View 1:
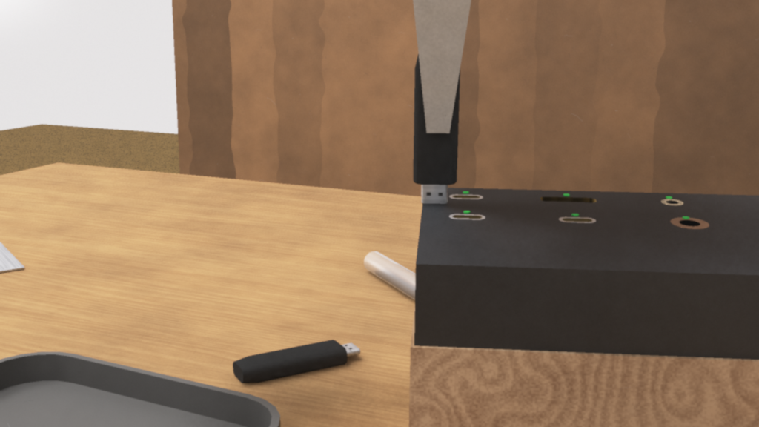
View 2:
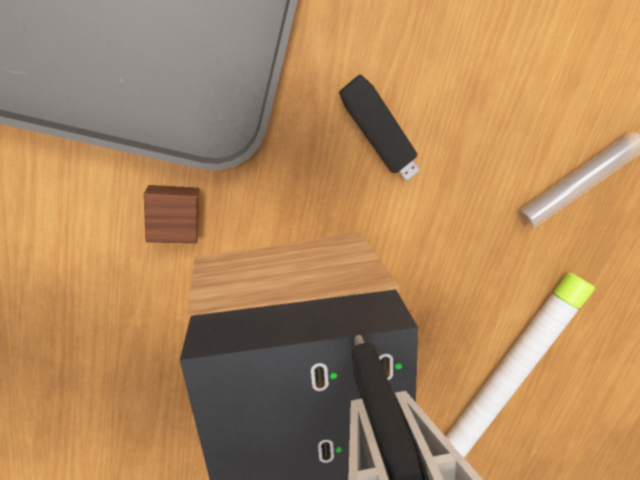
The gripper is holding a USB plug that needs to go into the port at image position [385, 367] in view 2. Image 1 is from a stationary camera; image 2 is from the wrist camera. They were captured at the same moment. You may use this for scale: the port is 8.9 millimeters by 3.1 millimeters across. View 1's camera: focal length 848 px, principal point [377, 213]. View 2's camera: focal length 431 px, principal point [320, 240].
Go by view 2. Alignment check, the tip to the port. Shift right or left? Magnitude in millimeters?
right, 5.3 mm
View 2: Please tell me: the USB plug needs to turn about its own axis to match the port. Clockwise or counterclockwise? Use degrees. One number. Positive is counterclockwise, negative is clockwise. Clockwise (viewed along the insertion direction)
-2
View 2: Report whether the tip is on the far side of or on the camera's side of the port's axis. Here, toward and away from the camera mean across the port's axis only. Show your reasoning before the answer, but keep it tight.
View 2: tip at [358, 345], port at [385, 367]
View 1: tip at [434, 203], port at [466, 196]
Let g be the gap along the axis, d the offset away from view 2's camera, and s the offset to the right in view 2
s ≈ -5.3 mm
In view 2 it looks -8.7 mm out along the axis: 0.68 g + 0.73 d + 0.02 s = -8.7
In view 1 it looks -10.0 mm across the axis (right is positive): 0.96 d - 0.29 s = -10.0
Solving: g = 0.3 mm, d = -12.0 mm
So: camera's side
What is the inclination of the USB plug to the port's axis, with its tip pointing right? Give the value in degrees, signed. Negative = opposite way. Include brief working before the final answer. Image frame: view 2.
Tip at [358, 345]
30 mm back along its center line: [385, 422]
If it were straight, that would be at [385, 422]
The difference has a component of 0.0 px left
At about 4.11 px/mm, that's 0.0 / 4.11 = 0.0 mm
Its rear end leans asin(0.0 / 30) = 0° that way
So: 0
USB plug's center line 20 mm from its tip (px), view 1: [435, 141]
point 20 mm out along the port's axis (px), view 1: [468, 136]
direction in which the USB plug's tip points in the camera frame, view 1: [0.00, 0.95, 0.31]
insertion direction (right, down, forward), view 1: [0.00, 0.95, 0.31]
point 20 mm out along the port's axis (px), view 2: [404, 416]
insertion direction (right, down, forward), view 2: [-0.13, -0.40, 0.91]
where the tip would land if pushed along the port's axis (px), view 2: [358, 345]
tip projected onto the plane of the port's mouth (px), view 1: [434, 203]
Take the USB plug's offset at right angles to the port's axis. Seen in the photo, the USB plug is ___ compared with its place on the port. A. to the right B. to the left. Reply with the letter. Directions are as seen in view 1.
B
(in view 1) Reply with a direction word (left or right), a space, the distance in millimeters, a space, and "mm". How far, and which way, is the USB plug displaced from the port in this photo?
left 10.1 mm
